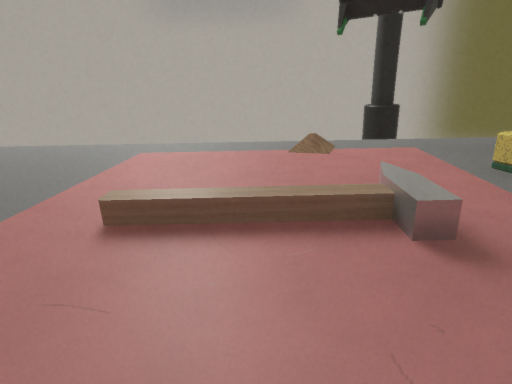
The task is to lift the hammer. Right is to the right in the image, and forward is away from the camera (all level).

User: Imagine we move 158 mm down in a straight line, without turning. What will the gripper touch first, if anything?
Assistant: The table
